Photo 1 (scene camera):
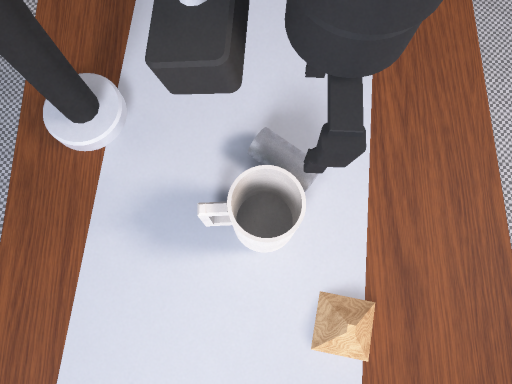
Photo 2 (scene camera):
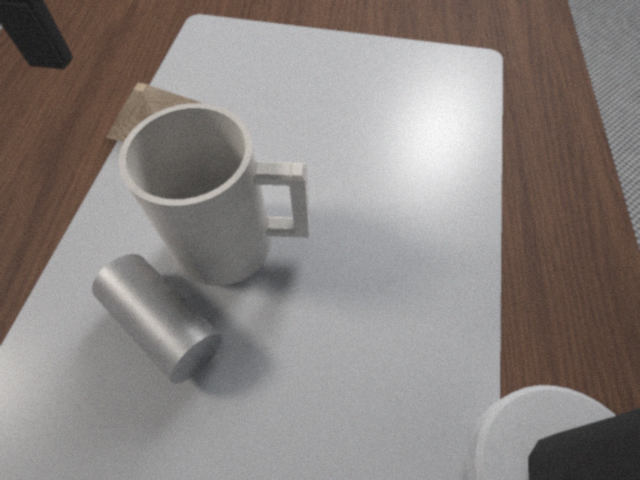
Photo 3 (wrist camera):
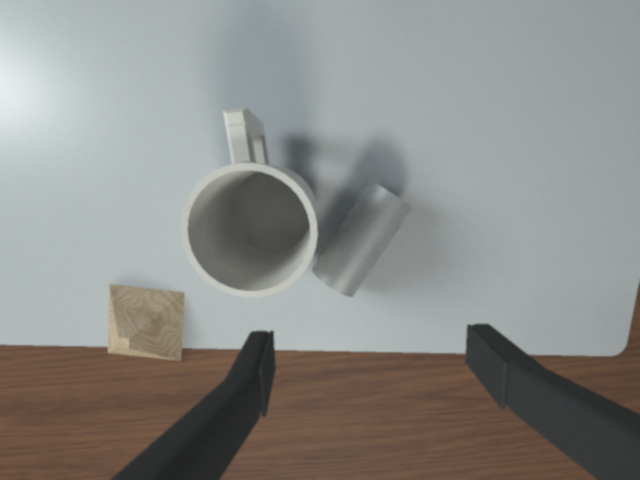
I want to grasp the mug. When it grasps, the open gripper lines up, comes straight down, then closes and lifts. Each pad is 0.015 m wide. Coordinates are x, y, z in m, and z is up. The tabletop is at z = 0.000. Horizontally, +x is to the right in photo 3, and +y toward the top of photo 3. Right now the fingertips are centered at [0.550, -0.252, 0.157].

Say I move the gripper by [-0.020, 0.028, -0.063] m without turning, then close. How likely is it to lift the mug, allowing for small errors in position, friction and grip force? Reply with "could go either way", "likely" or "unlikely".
could go either way
